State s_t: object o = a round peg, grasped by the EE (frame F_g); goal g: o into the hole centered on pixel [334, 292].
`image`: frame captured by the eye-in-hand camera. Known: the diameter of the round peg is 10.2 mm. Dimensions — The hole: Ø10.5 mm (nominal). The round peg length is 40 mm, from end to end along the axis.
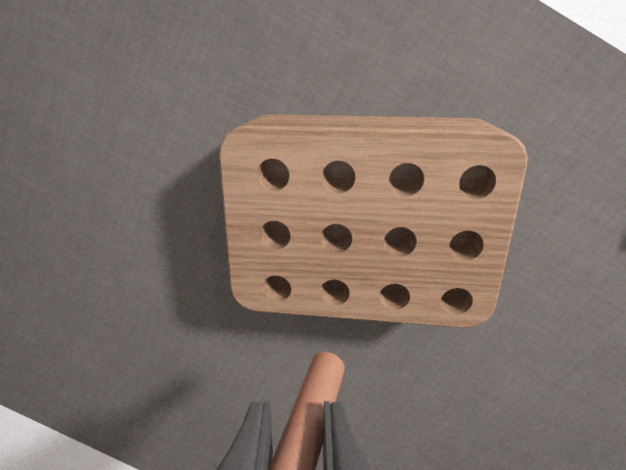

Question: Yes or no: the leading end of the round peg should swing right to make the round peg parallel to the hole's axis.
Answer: no

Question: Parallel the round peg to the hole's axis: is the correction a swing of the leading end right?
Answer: no

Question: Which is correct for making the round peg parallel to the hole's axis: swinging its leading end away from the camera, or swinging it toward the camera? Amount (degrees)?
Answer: away, 4°

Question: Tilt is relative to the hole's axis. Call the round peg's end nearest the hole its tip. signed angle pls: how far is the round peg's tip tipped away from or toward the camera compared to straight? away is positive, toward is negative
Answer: -4°

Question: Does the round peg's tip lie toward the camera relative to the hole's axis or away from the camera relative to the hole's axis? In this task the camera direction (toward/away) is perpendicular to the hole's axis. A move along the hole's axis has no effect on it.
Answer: away

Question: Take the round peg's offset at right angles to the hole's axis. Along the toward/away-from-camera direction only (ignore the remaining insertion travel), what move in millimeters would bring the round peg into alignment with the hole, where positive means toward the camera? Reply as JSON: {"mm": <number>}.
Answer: {"mm": 10}

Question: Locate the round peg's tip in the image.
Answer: x=328, y=365

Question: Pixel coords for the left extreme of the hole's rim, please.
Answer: x=319, y=290

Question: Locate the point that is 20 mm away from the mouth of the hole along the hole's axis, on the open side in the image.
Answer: x=329, y=326

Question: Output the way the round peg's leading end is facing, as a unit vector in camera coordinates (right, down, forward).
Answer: [0.28, -0.43, 0.86]

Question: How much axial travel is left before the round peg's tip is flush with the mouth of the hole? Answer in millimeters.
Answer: 26 mm

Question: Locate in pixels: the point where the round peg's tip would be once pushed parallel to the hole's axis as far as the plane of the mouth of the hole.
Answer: x=334, y=315
